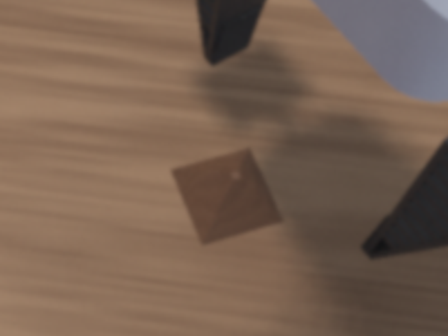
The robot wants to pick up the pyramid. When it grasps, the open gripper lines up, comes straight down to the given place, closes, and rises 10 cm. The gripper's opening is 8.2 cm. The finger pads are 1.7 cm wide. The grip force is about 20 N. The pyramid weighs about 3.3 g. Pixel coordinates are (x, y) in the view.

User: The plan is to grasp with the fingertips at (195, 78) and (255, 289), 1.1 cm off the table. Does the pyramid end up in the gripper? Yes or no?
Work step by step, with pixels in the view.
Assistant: Way in: clear.
The fingers overlap it by 0.5 cm from their tips.
They meet a corner or a slope.
That's too steep for friction to hold.
Answer: No
